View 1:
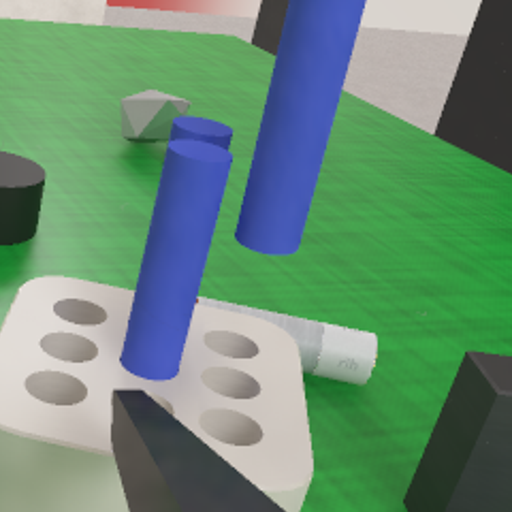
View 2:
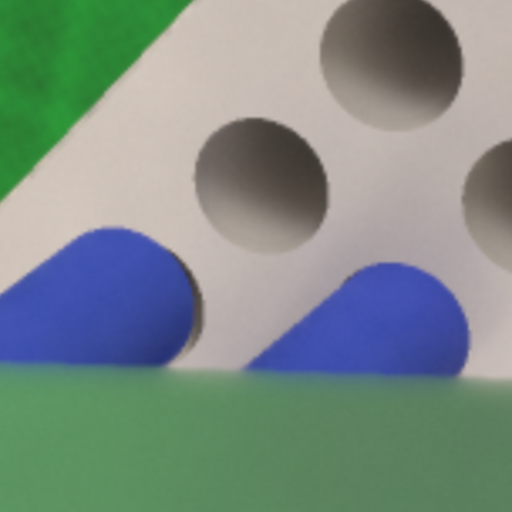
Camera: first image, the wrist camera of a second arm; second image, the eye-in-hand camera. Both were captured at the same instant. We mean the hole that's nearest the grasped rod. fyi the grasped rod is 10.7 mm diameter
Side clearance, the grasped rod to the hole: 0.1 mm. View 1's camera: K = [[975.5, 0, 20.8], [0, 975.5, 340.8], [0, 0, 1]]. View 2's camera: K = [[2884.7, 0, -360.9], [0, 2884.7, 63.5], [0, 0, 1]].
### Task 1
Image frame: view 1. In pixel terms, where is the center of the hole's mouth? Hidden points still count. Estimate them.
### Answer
(230, 382)

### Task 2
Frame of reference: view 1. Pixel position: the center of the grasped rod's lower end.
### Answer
(266, 240)

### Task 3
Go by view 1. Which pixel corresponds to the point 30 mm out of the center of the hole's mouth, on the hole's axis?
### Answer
(274, 230)

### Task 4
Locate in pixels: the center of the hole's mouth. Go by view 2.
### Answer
(260, 186)

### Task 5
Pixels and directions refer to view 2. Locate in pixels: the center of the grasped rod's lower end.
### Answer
(120, 301)

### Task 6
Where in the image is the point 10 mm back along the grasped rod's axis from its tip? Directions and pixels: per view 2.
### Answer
(65, 346)

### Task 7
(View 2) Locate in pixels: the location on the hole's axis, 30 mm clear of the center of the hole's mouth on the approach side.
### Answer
(95, 304)

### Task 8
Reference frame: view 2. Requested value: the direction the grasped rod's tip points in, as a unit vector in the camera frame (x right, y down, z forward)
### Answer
[0.50, -0.23, 0.83]

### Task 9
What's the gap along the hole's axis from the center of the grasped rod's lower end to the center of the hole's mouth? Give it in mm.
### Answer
28.1 mm

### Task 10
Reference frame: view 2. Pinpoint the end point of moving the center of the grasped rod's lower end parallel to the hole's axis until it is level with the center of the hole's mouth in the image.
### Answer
(273, 190)

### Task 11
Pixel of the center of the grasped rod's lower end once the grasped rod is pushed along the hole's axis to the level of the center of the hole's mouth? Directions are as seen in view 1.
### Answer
(225, 382)

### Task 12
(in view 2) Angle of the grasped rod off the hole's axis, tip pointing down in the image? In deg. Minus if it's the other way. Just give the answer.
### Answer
+0.8

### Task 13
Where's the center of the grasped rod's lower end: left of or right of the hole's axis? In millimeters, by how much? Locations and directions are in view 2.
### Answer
right, 1.1 mm

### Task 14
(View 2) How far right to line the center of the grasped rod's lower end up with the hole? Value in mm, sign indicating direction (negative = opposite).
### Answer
-1.1

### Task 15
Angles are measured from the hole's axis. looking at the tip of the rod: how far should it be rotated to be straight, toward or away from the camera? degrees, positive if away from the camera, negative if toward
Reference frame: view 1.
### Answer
-2.9°

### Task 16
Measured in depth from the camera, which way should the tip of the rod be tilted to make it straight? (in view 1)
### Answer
Toward the camera
